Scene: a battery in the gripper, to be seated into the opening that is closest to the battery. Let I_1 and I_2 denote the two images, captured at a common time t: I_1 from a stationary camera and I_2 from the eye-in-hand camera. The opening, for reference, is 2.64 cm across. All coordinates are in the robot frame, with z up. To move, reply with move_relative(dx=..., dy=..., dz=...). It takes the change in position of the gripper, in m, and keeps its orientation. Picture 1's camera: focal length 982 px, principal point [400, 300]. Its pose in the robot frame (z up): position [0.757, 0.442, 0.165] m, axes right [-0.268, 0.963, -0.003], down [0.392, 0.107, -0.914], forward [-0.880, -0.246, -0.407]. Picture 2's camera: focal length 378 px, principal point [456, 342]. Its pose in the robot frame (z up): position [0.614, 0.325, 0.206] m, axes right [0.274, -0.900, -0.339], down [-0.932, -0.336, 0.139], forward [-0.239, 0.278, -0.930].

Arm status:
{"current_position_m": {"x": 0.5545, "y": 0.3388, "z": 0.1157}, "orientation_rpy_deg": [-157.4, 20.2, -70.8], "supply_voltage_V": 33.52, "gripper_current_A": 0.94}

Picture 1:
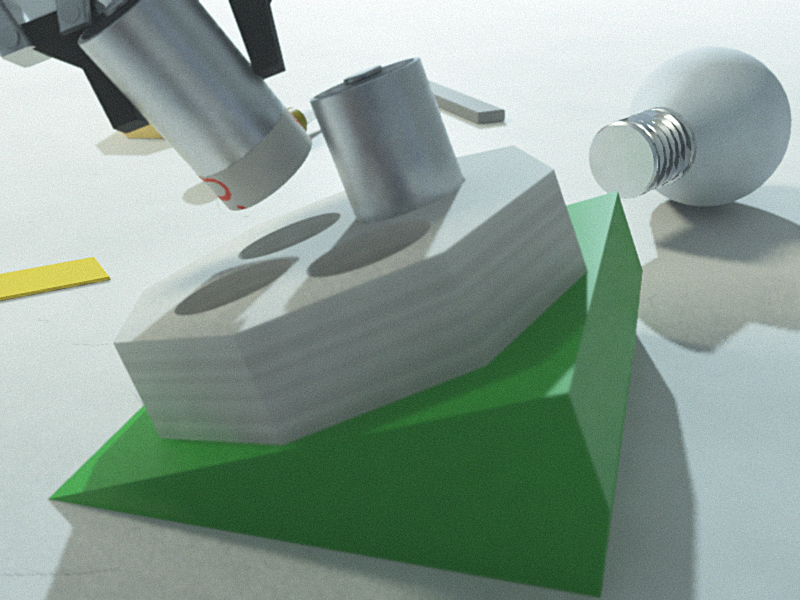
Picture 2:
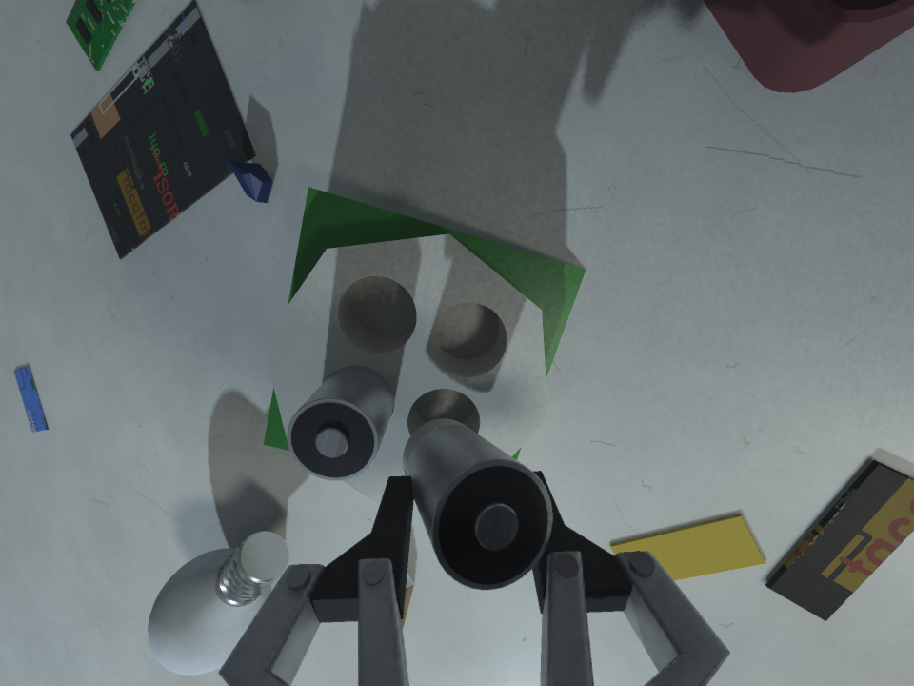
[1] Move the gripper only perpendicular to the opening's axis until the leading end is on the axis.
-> move_relative(dx=0.0053, dy=0.0010, dz=0.0004)
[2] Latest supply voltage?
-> 33.52 V
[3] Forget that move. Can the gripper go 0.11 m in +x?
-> move_relative(dx=0.1100, dy=0.0000, dz=0.0000)
